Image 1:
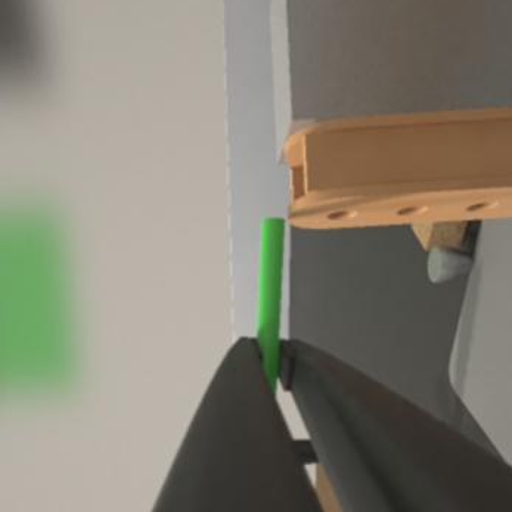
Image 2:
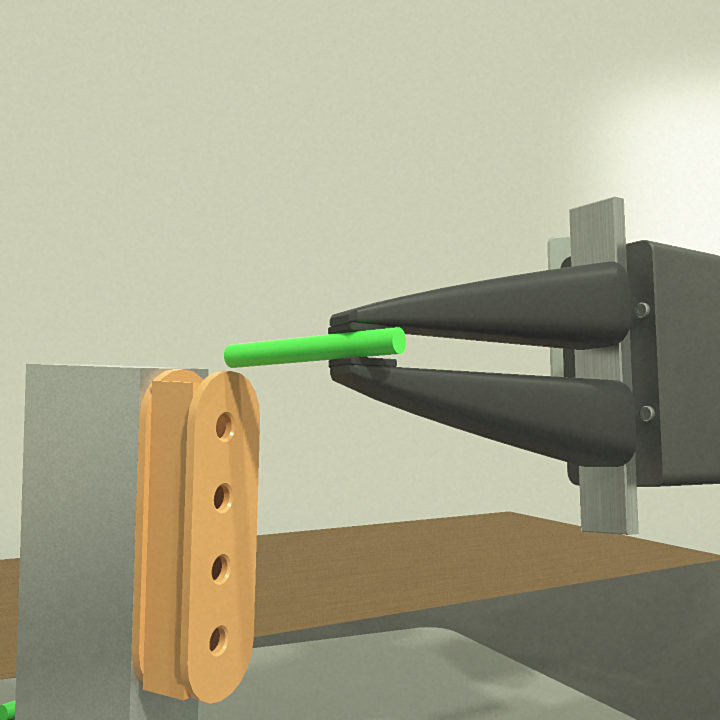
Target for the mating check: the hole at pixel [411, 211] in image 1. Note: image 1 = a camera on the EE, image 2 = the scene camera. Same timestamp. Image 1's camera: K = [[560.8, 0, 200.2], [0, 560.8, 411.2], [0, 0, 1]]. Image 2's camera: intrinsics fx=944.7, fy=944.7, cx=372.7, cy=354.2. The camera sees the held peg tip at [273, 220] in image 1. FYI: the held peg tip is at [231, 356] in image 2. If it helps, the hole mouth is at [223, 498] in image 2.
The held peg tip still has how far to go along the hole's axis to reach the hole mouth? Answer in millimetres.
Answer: 0.5 mm
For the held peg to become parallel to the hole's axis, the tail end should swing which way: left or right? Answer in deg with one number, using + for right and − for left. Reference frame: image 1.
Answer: 6
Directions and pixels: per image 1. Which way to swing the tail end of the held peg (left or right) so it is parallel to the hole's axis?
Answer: right
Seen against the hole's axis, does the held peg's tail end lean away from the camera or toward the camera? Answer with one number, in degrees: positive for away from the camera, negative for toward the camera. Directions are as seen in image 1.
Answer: 2
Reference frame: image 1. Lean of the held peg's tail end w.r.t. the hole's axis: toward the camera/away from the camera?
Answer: away
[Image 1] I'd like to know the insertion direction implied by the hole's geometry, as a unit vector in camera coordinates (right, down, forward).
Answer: [-0.06, -1.00, -0.05]
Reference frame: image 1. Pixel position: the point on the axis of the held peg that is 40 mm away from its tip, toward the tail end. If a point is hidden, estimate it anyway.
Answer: [267, 355]
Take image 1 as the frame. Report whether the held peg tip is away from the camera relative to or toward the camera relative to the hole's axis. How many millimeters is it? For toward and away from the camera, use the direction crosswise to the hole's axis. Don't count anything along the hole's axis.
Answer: toward, 11.4 mm
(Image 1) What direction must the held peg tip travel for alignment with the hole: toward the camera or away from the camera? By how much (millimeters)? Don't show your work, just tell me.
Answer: away, 11.4 mm
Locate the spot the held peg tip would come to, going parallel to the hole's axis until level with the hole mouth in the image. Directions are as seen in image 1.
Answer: [273, 218]
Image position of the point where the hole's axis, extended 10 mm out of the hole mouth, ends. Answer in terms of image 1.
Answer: [413, 245]
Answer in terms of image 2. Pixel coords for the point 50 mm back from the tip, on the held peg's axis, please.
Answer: [375, 342]
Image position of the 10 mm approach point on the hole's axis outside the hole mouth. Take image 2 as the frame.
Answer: [251, 501]
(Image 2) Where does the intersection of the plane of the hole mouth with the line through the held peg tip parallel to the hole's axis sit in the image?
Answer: [230, 356]
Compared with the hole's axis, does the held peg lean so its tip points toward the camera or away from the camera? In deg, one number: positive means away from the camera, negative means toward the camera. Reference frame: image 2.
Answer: 4
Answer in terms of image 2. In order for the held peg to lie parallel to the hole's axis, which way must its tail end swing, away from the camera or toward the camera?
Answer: away
